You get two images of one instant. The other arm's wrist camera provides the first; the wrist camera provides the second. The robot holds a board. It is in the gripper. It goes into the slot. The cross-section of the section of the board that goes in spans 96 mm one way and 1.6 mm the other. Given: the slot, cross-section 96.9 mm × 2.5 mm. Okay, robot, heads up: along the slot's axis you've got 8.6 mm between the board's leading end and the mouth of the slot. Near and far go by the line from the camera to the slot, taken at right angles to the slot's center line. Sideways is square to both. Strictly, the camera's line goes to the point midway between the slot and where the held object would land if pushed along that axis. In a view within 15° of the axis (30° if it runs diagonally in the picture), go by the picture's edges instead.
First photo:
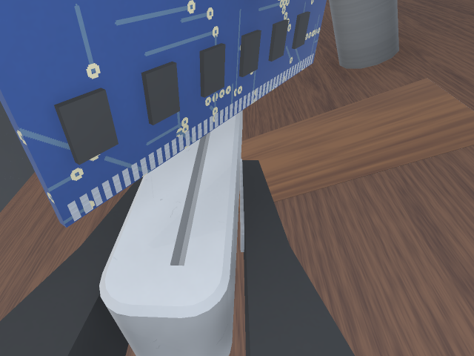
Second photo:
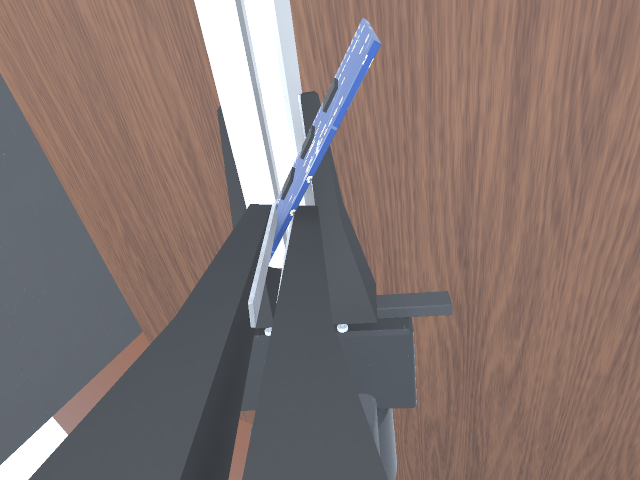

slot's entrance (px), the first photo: (207, 124)
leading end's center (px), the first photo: (237, 111)
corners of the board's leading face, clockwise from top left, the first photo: (75, 214), (306, 64), (310, 65), (81, 219)
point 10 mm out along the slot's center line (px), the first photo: (205, 92)
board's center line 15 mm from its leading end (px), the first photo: (240, 51)
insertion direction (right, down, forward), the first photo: [0.01, 0.76, 0.65]
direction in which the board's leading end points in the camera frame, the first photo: [-0.05, 0.76, 0.65]
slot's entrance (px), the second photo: (266, 138)
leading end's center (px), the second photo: (293, 169)
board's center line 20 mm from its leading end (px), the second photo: (287, 199)
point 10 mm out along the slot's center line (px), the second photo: (260, 150)
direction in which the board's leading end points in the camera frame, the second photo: [0.03, -0.57, 0.82]
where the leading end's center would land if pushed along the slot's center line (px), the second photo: (296, 158)
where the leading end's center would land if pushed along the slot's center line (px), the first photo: (237, 139)

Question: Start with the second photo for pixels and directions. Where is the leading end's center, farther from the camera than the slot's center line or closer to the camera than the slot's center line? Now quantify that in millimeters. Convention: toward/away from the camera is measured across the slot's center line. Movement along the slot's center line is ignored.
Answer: 2.5 mm farther

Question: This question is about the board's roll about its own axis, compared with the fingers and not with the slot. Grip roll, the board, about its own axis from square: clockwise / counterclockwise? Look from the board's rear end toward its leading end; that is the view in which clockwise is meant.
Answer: clockwise

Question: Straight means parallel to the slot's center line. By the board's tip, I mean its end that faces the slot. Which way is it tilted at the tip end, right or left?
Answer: left

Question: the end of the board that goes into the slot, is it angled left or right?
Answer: left

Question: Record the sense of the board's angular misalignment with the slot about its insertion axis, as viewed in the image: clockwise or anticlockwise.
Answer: clockwise

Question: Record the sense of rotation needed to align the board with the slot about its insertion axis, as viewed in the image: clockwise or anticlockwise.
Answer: anticlockwise

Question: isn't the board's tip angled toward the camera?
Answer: no

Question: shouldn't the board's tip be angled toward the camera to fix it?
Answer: yes

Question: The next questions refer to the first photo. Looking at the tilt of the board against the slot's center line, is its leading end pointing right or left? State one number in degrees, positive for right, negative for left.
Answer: -3

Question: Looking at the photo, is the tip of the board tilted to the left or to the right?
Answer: To the left.
